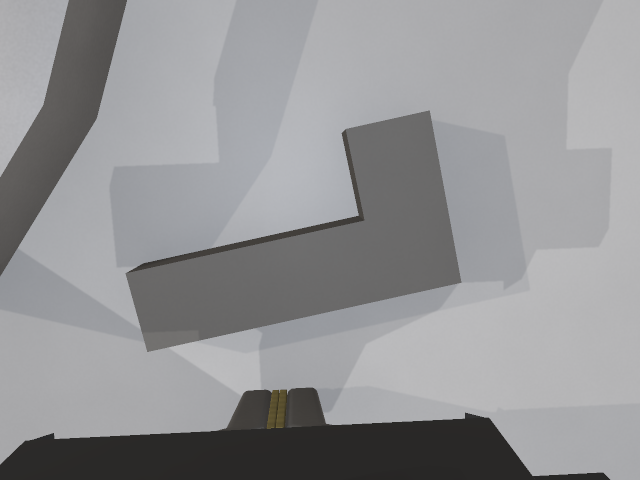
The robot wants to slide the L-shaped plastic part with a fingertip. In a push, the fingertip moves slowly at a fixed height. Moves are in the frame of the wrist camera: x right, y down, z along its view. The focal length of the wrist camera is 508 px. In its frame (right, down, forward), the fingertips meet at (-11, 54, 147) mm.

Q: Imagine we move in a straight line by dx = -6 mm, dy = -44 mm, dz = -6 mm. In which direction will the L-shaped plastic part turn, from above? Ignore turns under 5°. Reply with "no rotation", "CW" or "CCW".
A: CW
